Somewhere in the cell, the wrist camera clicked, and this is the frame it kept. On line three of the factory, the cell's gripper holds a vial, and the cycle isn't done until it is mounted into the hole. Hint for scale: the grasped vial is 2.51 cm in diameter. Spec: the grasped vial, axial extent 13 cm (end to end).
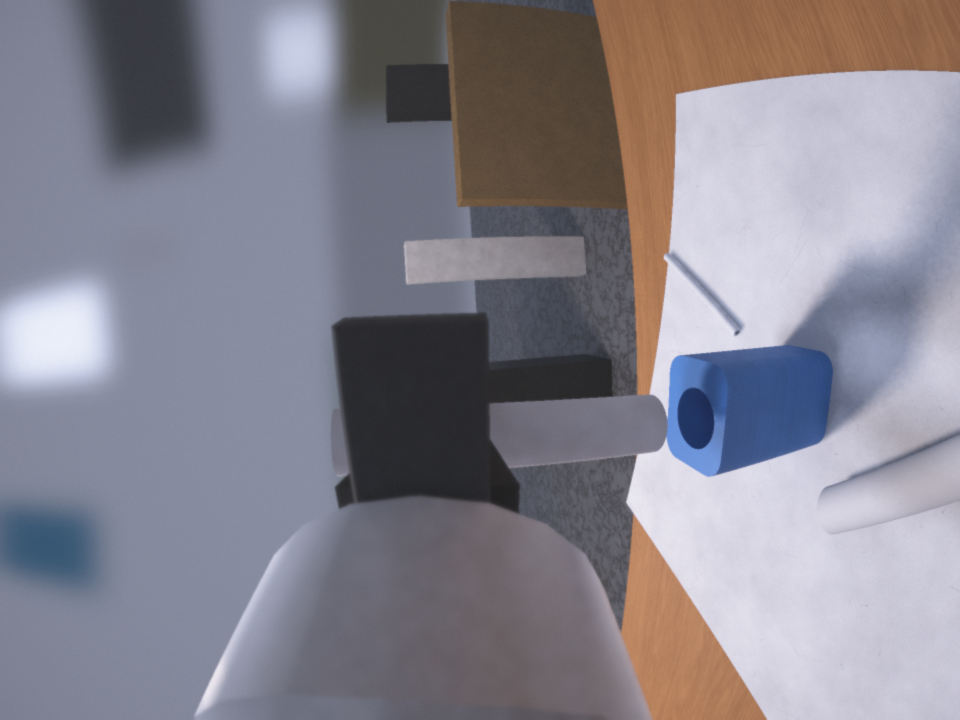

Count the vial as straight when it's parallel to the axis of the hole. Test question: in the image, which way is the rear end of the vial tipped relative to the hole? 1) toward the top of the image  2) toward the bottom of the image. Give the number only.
1

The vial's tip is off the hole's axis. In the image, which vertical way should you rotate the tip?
Up

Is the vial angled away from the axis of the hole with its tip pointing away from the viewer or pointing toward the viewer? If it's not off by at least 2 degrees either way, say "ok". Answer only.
ok
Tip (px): (653, 423)
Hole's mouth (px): (694, 418)
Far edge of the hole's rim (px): (677, 421)
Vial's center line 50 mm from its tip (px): (545, 432)
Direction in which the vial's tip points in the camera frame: [0.98, -0.03, 0.17]
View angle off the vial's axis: 57 degrees
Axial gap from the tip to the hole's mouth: 23.8 mm
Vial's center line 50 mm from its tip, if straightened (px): (545, 439)
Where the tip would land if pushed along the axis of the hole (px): (695, 415)
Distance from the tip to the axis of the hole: 1.4 mm
